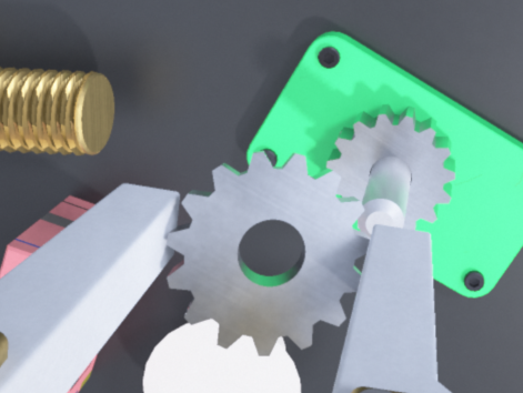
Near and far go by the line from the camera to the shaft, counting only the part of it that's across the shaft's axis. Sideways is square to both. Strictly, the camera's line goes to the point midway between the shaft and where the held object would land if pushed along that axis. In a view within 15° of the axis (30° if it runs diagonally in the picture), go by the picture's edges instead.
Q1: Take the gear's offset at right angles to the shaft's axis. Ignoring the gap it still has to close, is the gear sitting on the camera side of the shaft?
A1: Yes
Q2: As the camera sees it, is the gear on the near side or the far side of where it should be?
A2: the near side
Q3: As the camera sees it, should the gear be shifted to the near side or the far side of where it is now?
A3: the far side
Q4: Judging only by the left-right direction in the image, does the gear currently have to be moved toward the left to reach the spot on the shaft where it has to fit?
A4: No
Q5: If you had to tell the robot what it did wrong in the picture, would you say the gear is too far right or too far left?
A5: I'd say it's too far left.
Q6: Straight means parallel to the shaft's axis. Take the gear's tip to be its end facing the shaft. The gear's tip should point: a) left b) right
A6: b
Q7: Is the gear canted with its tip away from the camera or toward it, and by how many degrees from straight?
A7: Tip away from the camera, 20°
